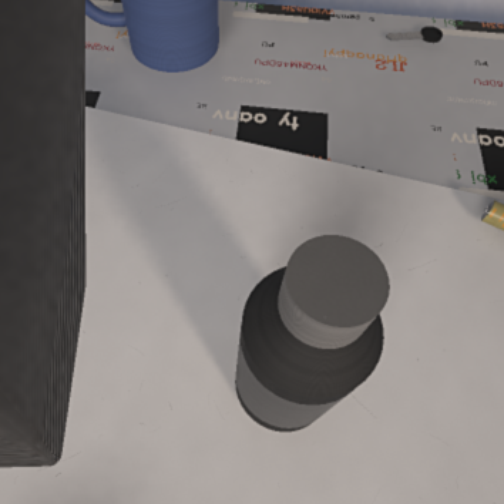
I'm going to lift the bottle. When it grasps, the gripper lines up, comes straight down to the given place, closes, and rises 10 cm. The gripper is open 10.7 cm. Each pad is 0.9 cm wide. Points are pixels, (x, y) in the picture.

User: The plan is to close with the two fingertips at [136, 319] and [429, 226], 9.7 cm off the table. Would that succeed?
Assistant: No
